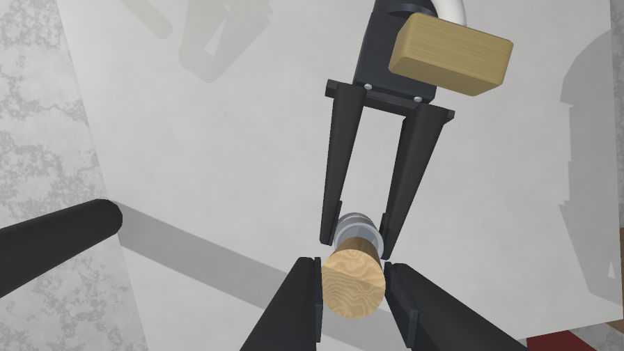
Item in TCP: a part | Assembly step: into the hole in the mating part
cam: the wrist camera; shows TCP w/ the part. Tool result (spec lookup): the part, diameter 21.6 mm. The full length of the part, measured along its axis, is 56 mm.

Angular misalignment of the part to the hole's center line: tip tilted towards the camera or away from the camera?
away
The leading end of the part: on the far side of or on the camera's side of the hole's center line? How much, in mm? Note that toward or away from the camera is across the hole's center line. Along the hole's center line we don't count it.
5.3 mm to the camera's side
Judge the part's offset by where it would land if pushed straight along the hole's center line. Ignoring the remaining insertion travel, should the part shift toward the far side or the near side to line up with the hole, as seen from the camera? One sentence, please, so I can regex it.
It should shift toward the far side.
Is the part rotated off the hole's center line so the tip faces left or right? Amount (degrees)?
4° right
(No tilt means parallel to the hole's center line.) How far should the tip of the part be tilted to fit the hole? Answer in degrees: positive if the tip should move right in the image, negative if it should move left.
-4°
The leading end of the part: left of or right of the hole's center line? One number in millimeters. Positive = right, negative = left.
-3.0
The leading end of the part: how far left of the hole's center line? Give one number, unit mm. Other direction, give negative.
3.0
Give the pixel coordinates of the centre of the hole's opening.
(359, 246)
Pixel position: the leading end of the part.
(357, 258)
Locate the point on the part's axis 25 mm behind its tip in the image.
(355, 267)
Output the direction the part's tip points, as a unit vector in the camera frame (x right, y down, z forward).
[0.17, 0.13, 0.98]
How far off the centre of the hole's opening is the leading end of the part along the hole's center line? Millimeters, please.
30.2 mm
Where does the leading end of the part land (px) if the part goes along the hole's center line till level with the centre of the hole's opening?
(351, 240)
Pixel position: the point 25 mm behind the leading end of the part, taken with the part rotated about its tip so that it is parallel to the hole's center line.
(363, 280)
